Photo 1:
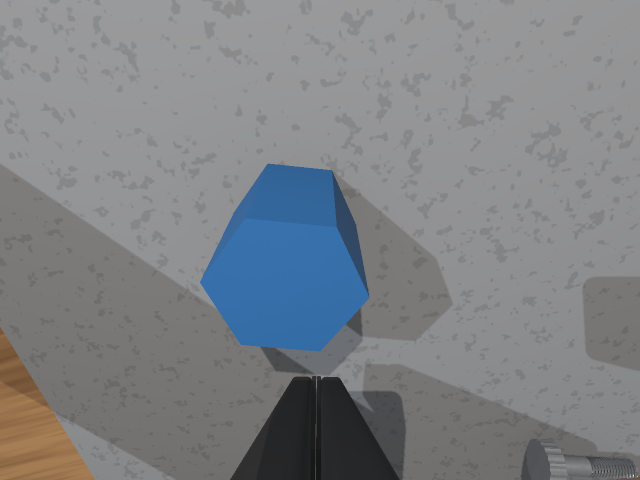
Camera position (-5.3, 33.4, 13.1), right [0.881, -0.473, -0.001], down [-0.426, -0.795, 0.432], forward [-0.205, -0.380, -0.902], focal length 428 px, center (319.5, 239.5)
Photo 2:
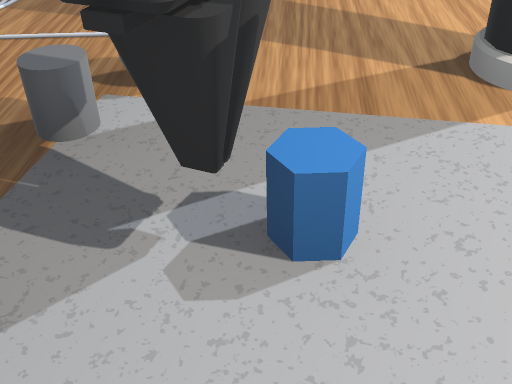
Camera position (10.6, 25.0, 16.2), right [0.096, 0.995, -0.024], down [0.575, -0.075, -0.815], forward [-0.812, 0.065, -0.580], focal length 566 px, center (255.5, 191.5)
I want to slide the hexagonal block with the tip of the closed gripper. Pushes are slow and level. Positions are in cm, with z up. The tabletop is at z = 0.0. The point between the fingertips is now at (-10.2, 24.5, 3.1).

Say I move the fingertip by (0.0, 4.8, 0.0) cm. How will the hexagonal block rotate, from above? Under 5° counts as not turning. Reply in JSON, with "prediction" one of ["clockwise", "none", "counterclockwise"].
{"prediction": "clockwise"}

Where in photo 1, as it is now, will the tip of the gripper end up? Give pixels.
(230, 278)

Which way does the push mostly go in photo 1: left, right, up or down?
up

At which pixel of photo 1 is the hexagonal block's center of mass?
(291, 248)
